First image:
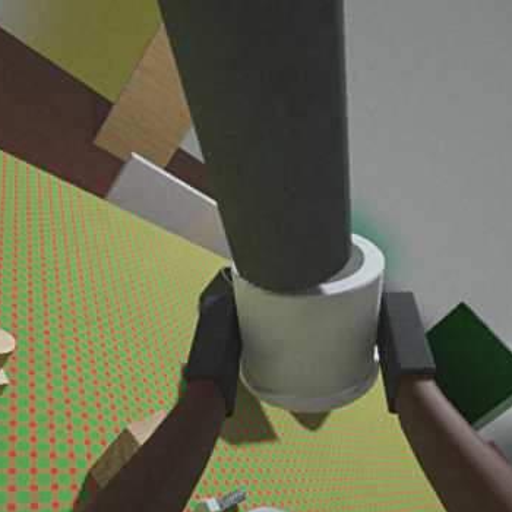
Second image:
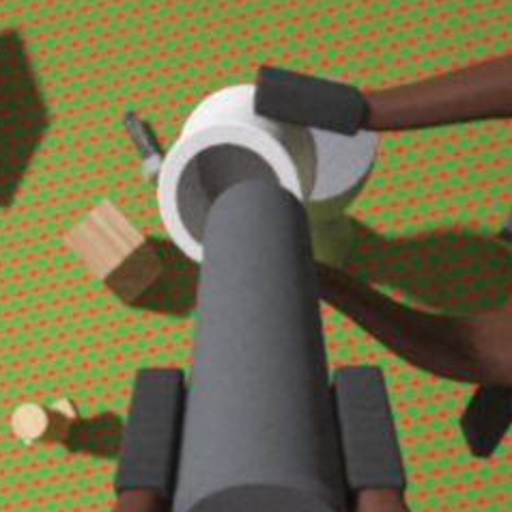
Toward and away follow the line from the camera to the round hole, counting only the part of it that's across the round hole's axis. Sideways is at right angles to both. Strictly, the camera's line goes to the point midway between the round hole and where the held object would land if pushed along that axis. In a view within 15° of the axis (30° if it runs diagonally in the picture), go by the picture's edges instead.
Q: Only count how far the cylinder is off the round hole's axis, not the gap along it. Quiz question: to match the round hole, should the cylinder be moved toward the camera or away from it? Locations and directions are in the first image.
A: Away from it
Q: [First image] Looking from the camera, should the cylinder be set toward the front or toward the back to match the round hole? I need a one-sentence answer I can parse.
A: It should be set toward the back.
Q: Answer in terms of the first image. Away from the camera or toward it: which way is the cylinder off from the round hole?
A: toward
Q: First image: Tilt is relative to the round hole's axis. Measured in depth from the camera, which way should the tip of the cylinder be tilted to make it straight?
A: Toward the camera
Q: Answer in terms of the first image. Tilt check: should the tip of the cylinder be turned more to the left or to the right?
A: left
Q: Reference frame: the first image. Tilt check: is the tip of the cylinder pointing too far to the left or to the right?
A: right
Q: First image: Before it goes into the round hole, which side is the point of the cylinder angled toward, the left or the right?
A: It's angled toward the right.
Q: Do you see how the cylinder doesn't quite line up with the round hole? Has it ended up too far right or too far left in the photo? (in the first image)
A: It's ended up too far left.
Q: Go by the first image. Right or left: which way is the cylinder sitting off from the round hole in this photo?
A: left
